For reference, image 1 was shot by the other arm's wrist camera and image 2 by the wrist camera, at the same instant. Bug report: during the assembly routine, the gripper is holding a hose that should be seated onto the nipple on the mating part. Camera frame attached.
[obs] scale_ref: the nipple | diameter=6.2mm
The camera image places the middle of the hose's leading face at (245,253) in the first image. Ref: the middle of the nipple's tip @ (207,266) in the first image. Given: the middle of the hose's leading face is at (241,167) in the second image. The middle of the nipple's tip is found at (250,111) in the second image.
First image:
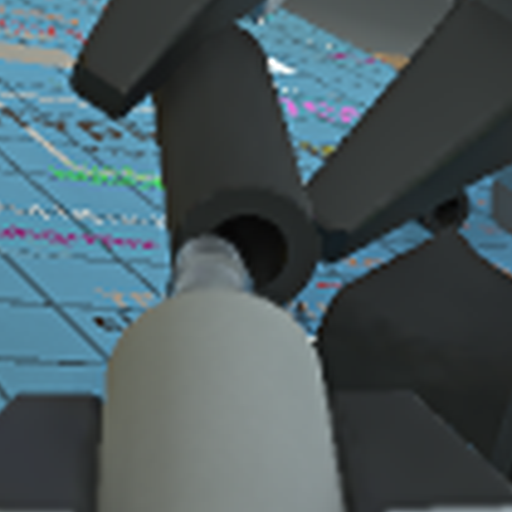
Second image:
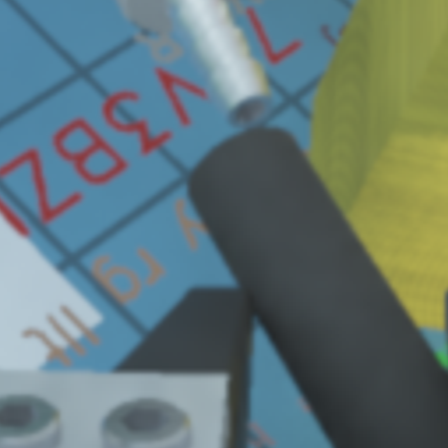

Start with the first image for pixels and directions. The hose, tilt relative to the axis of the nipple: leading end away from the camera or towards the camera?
away

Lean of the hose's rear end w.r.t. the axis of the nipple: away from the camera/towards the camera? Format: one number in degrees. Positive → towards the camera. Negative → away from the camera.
2

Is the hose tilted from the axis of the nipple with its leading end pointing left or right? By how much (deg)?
3° right

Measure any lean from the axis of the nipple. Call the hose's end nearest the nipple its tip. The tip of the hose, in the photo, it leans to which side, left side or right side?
right

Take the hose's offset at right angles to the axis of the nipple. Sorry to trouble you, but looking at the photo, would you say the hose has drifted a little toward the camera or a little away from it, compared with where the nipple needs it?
away

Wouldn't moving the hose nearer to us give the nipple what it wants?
Yes

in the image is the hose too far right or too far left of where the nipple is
too far right

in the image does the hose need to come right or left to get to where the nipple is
left
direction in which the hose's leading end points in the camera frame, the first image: [0.05, 0.24, -0.97]
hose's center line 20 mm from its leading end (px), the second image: (342,333)
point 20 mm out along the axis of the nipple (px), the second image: (338,272)
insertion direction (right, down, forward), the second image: [-0.42, -0.62, 0.67]
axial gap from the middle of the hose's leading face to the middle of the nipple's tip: 6 mm
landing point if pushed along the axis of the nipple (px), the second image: (218,122)
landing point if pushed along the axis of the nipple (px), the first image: (248,285)

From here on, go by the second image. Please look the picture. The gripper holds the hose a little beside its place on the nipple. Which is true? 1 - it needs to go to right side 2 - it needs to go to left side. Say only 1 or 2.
1

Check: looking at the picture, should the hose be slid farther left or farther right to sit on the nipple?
Farther right
